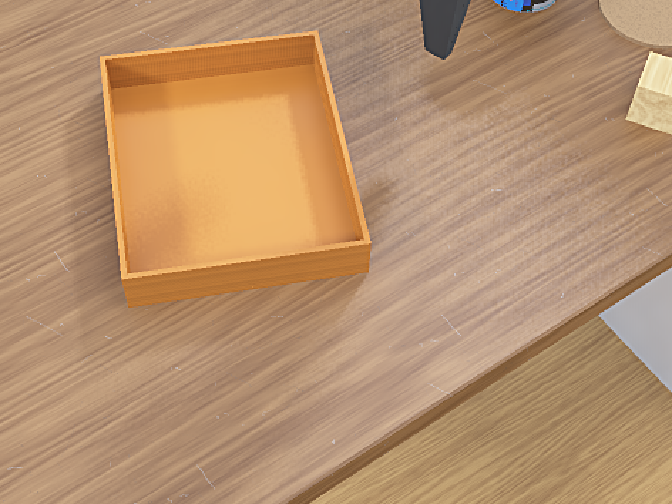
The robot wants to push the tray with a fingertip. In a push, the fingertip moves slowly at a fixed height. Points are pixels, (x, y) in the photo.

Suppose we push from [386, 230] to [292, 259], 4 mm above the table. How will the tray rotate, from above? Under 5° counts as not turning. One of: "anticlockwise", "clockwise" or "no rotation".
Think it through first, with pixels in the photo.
In the photo, it goes mostly left.
The center of mass is at [229, 167]. Projected to the push's height, it's at [230, 172].
The push's line passes below the center of mass.
Pushing left, below the center of mass, turns it clockwise.
Answer: clockwise
